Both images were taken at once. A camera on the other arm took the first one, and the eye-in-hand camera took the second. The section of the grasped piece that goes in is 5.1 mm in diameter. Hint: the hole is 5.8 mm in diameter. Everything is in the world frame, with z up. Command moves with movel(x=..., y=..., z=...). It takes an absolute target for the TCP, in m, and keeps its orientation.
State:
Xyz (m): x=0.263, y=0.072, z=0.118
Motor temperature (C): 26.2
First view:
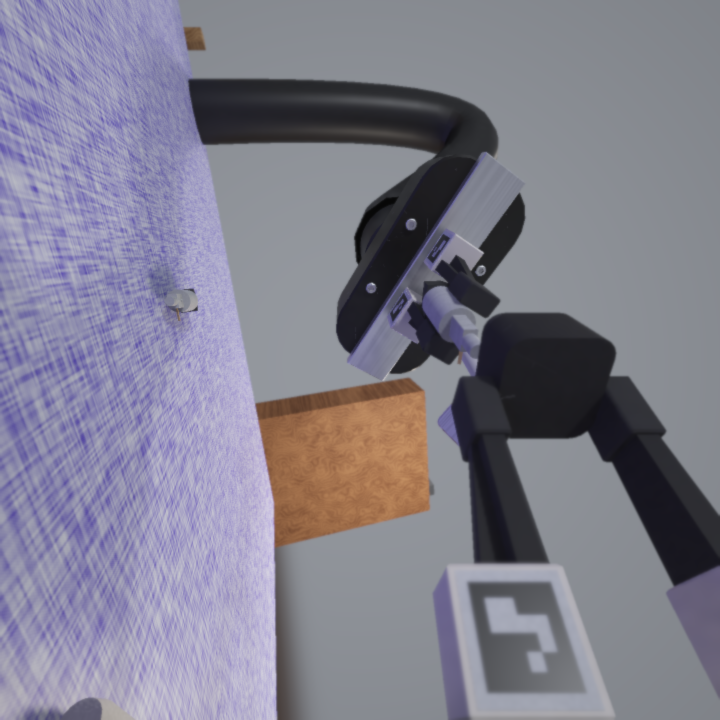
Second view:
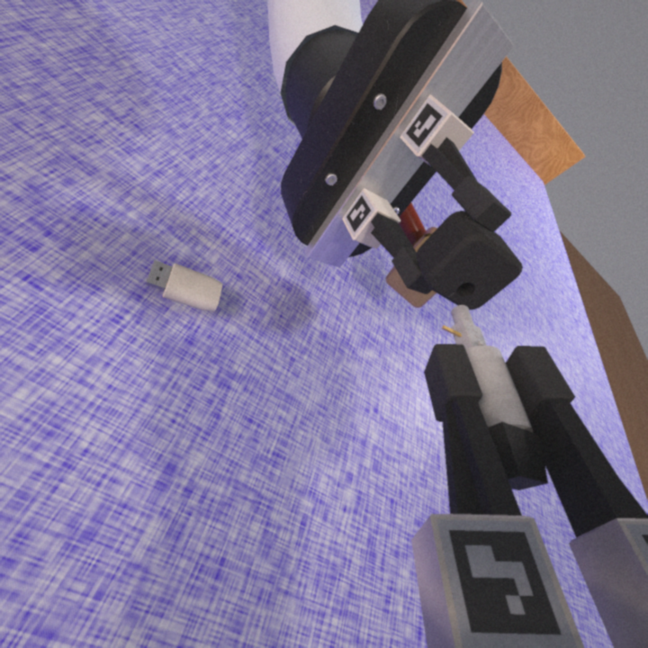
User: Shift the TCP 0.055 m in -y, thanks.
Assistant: movel(x=0.263, y=0.017, z=0.118)
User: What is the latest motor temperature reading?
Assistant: 26.2 C
